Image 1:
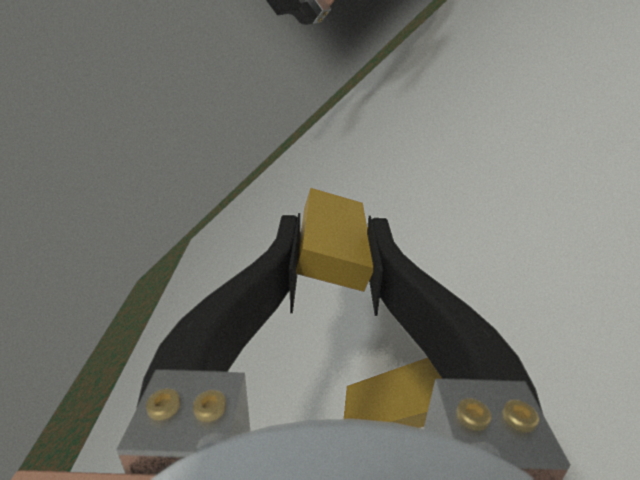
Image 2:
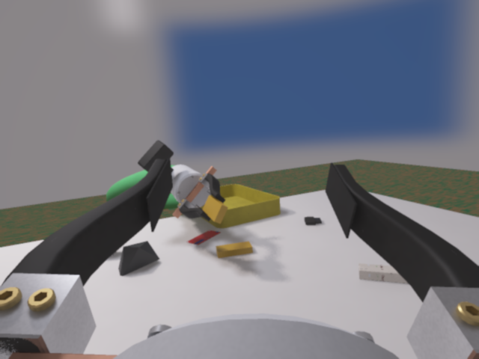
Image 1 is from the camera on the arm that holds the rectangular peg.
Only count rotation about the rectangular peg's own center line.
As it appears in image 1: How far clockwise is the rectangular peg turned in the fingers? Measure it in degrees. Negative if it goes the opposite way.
+15
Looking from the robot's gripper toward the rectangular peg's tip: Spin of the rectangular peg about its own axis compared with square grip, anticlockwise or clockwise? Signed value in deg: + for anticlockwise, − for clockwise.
-15
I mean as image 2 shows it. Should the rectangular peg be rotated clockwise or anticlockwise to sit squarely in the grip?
clockwise
